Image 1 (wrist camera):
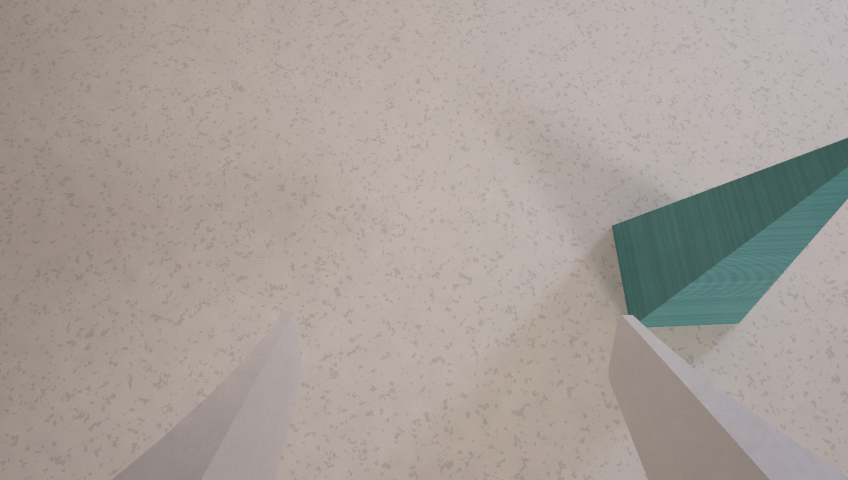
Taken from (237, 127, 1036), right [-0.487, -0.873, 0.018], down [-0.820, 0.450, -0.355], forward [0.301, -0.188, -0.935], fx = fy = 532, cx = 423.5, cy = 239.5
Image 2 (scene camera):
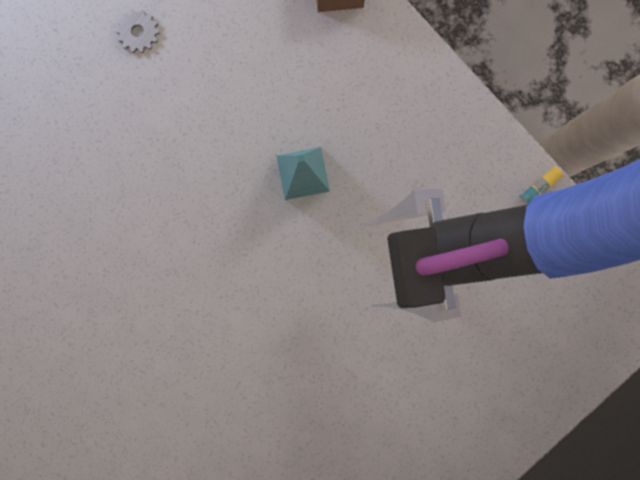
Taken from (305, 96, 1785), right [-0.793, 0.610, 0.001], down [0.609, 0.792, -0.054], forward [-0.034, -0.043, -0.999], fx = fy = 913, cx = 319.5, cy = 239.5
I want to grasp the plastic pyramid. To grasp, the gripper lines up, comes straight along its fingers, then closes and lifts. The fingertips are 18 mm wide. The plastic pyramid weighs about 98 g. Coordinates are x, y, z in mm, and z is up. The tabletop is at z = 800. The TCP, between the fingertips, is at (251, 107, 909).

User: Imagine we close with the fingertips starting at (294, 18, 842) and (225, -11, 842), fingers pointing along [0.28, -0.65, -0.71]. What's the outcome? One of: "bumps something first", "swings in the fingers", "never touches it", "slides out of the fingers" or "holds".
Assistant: bumps something first
